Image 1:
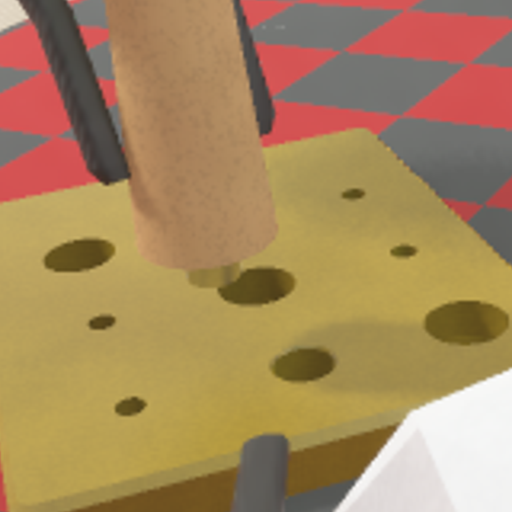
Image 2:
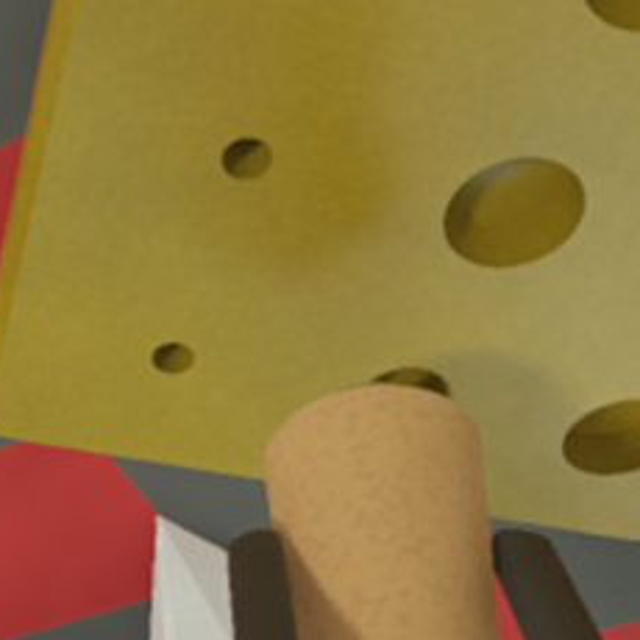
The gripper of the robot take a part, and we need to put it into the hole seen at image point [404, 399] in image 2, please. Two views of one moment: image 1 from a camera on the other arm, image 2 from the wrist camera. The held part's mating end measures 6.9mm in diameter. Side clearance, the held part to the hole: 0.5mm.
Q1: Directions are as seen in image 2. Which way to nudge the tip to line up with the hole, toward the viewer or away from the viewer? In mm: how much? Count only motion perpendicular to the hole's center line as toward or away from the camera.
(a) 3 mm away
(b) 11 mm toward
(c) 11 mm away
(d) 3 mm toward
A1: c
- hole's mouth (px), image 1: [303, 363]
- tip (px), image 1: [214, 275]
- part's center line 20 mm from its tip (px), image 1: [187, 115]
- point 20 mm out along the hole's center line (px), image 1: [285, 213]
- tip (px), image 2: [366, 409]
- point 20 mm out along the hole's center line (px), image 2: [429, 578]
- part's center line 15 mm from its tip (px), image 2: [383, 559]
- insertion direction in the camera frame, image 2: [0.01, -0.81, 0.58]
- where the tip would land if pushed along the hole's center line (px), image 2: [355, 320]
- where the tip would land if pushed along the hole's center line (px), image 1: [226, 346]
